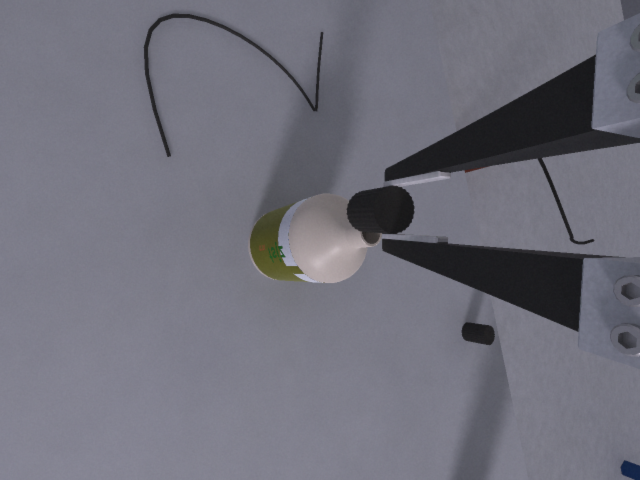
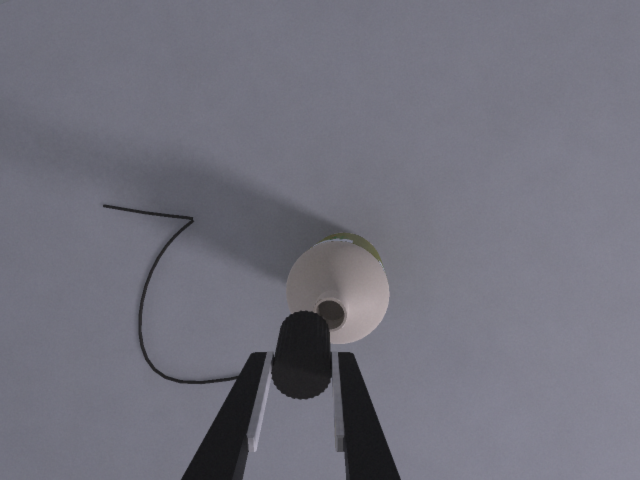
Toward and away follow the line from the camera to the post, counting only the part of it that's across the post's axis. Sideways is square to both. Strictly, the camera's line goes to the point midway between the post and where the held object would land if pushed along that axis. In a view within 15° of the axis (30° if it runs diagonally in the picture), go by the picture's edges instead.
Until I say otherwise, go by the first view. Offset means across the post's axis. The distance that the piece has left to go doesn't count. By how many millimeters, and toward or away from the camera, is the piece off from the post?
4.8 mm toward the camera.
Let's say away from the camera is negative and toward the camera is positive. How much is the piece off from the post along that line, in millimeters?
+4.8 mm
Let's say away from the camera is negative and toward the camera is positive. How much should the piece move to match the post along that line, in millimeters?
-4.8 mm
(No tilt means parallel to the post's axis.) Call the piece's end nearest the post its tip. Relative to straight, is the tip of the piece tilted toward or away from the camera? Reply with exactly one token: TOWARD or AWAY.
AWAY
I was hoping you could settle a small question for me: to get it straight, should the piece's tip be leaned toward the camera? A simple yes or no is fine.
Yes
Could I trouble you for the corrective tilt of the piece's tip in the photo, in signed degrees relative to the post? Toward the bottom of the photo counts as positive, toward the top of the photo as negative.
+5°
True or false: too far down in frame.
False
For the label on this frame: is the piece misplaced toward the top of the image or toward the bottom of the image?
Top
